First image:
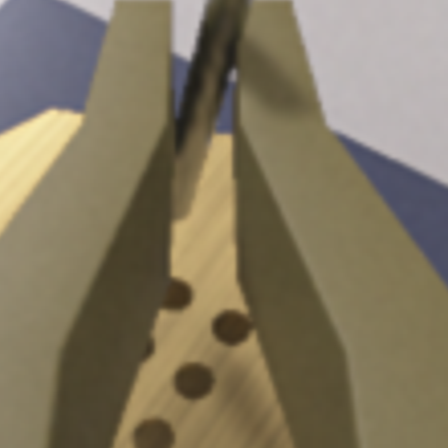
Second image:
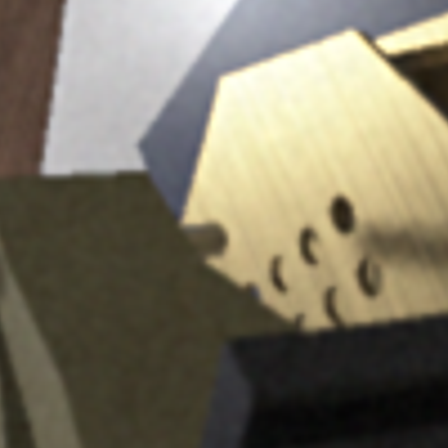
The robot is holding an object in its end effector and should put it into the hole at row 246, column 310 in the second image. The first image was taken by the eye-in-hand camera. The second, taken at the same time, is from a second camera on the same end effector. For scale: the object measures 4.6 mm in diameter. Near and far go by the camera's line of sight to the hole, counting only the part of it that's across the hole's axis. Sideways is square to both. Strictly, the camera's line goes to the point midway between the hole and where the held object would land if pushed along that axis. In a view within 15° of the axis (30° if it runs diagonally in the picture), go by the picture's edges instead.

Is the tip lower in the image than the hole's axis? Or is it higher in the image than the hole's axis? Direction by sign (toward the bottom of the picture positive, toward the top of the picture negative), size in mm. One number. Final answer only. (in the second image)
-3.8

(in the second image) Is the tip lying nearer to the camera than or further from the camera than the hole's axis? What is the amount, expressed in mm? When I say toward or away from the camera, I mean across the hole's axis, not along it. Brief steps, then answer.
The second image: tip at [220, 239], hole at [310, 246]
The first image: tip at [172, 208], hole at [173, 294]
Let g be the gap along the axis, d the offset away from the second image's camera, and s the offset downward in the second image
s ≈ -3.8 mm
In the second image it looks 11.1 mm out along the axis: 0.82 g + 0.57 d + 0.01 s = 11.1
In the first image it looks 0.2 mm across the axis (right is positive): -0.6 d - 0.8 s = 0.2
Solving: g = 10.3 mm, d = 4.7 mm
Answer: further, 4.7 mm
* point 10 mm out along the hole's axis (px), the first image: [172, 251]
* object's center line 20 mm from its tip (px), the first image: [197, 116]
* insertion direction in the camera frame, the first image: [0.00, 0.65, 0.76]
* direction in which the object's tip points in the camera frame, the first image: [-0.16, 0.60, 0.78]
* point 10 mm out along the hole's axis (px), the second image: [247, 263]
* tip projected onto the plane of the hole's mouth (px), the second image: [284, 223]
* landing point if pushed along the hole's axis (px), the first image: [173, 253]
